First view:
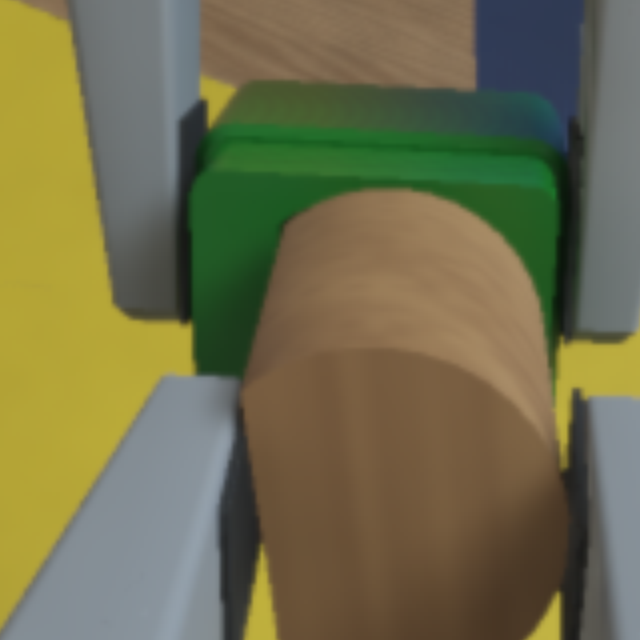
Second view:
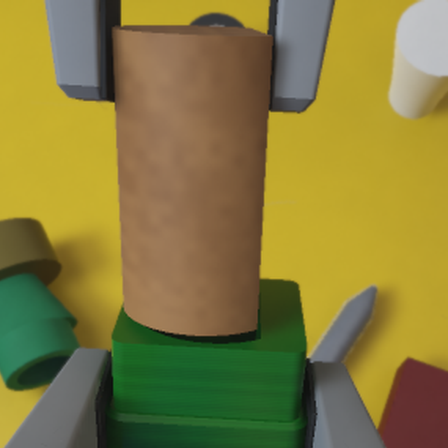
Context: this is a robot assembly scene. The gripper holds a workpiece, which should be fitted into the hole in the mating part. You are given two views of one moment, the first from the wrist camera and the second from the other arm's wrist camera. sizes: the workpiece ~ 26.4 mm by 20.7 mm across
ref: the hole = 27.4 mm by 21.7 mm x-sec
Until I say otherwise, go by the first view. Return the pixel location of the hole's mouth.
[370, 357]

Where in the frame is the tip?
[389, 343]

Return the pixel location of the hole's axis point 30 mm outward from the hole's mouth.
[348, 476]

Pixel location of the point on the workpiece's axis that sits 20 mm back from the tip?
[382, 428]

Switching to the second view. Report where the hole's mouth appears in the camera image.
[212, 308]

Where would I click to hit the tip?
[203, 305]

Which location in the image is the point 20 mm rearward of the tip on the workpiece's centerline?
[205, 179]

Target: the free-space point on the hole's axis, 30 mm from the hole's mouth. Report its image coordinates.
[220, 115]

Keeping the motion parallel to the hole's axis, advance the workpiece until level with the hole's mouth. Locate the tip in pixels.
[203, 311]

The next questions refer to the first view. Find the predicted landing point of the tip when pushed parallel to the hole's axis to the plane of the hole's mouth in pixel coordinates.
[389, 339]

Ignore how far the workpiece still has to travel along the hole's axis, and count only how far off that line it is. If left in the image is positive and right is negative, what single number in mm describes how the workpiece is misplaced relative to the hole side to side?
-1 mm

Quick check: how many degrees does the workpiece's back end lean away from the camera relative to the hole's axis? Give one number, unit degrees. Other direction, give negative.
+2.4

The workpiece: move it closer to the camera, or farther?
Farther

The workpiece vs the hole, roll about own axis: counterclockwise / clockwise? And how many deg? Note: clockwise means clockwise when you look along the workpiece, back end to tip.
7.5° counterclockwise

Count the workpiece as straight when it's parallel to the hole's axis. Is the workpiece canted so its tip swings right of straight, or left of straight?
Left

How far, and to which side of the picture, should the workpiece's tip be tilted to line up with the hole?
1.5° to the right
